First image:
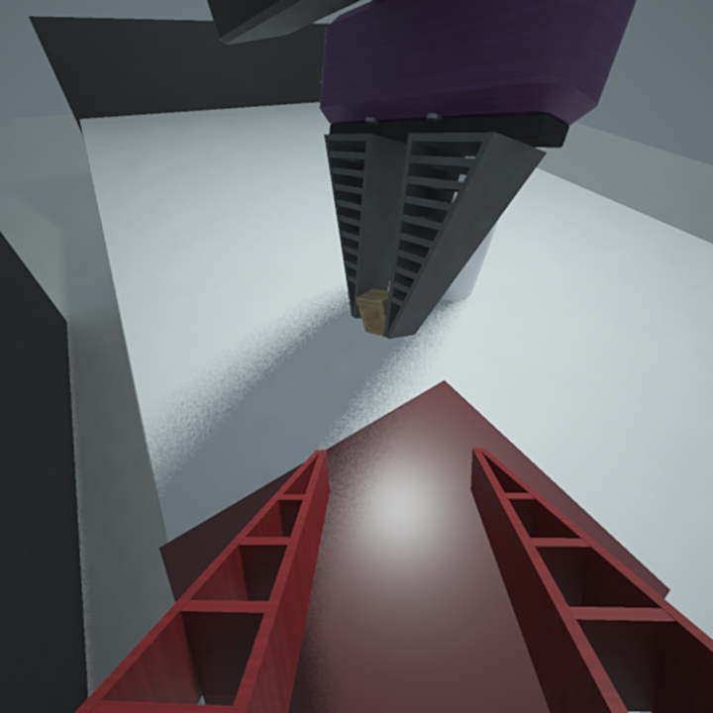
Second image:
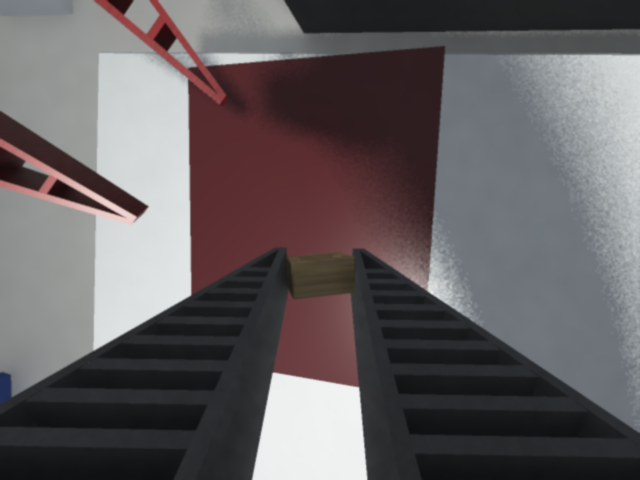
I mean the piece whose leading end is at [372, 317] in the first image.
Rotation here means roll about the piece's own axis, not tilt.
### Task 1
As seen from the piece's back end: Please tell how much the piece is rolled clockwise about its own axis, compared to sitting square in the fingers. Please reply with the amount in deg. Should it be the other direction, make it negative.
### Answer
13
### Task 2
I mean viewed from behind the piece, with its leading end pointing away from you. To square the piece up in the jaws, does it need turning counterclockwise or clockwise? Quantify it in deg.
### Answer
13° counterclockwise
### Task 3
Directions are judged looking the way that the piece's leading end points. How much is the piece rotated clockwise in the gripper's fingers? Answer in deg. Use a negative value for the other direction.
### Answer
13
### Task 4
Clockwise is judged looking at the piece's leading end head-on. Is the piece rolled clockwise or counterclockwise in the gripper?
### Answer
counterclockwise
